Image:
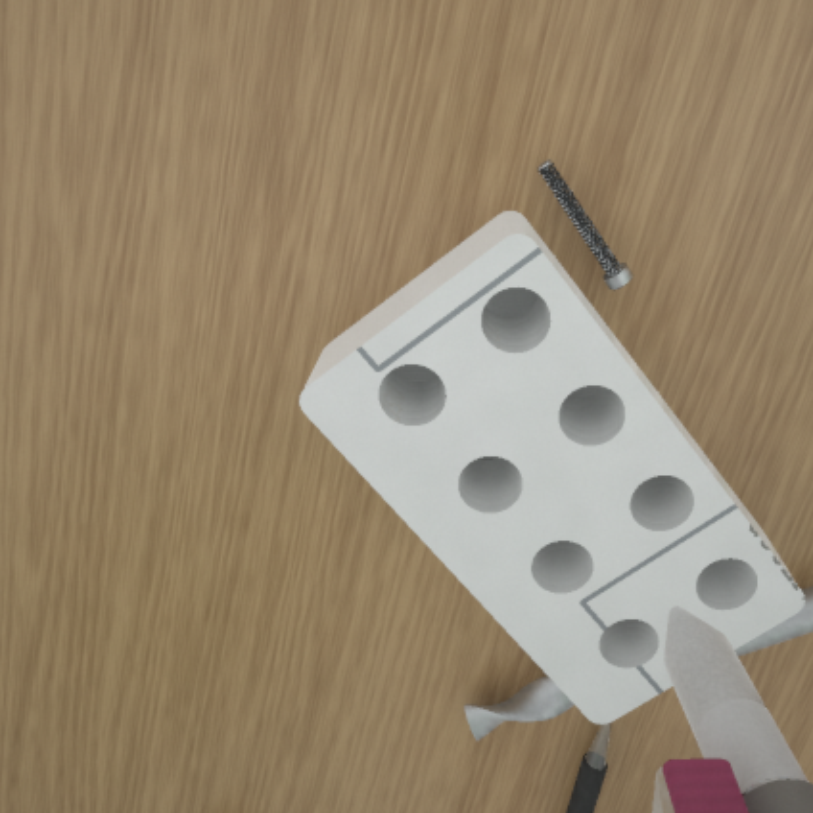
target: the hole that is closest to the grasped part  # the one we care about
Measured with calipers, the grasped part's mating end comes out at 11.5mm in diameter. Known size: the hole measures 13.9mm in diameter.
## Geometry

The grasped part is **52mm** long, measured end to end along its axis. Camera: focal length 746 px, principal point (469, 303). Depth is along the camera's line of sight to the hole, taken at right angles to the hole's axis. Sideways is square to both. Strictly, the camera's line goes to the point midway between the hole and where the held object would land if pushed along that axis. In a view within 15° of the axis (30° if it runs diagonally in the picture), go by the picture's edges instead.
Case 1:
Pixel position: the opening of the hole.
(662, 503)
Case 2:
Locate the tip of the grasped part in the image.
(676, 612)
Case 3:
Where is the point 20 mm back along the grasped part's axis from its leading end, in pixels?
(720, 701)
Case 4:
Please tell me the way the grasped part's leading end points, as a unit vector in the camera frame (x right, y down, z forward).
[-0.07, -0.29, 0.95]
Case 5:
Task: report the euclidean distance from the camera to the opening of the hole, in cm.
17.2 cm
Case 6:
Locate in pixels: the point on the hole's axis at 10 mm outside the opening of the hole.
(674, 531)
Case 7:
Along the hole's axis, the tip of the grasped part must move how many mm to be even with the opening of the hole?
29 mm
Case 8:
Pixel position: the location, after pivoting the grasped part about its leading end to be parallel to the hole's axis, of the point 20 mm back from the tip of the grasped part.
(711, 703)
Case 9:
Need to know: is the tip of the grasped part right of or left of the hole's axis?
Left
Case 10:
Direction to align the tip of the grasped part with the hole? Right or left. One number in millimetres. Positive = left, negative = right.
-6
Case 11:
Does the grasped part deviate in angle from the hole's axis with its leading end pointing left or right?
Left
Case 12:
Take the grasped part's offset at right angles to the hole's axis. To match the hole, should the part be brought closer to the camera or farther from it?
Closer
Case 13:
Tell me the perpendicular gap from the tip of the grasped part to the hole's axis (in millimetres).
6
